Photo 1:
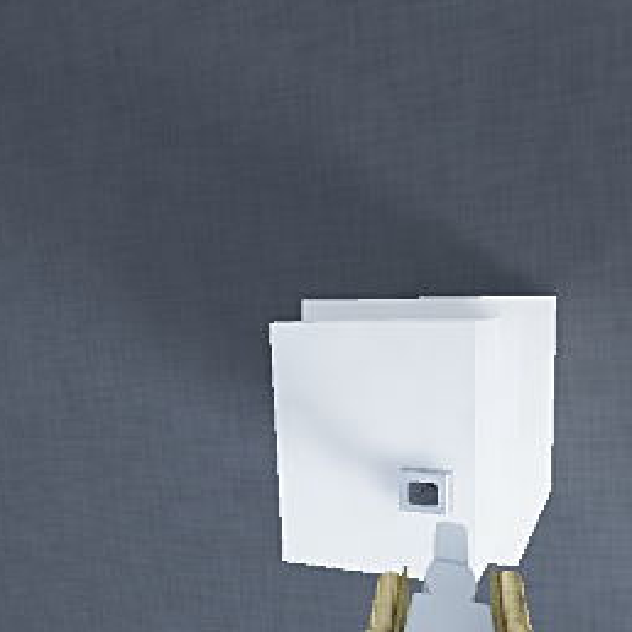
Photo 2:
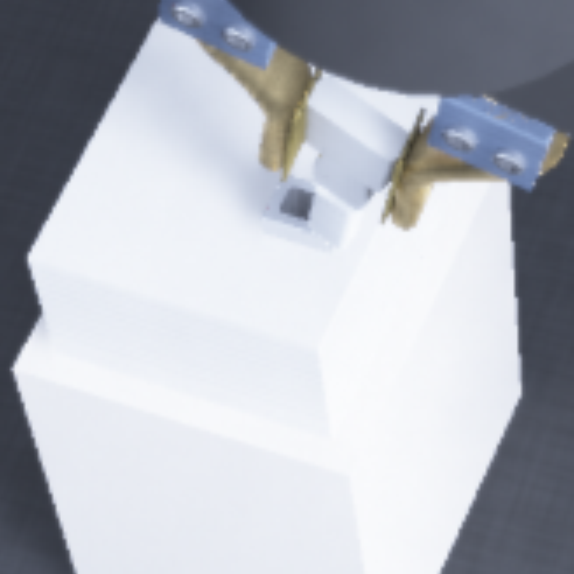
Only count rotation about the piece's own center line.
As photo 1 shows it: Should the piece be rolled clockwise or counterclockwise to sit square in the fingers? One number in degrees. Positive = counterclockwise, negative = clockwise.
+12
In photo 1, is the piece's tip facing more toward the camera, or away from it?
away
